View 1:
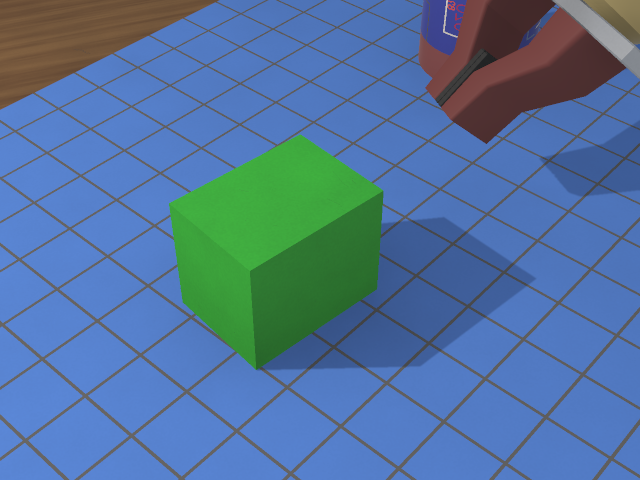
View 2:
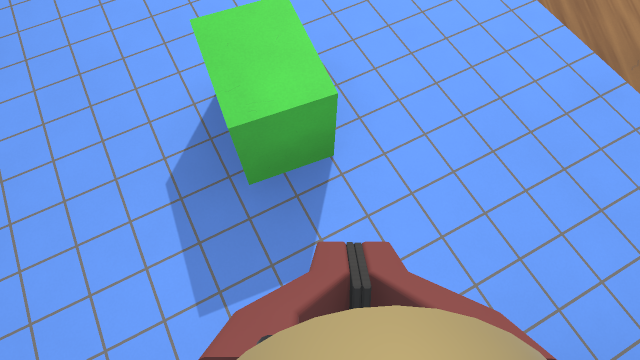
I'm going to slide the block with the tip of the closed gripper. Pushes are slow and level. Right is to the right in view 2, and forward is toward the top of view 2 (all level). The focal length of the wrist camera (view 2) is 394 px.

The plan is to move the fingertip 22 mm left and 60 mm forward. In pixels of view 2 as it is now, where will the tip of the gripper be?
(287, 110)

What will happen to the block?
It slides along with almost no turn.

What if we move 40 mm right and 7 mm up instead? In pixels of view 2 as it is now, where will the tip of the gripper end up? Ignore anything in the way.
(494, 270)

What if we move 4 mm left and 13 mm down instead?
(338, 283)

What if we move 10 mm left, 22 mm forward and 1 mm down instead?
(320, 209)
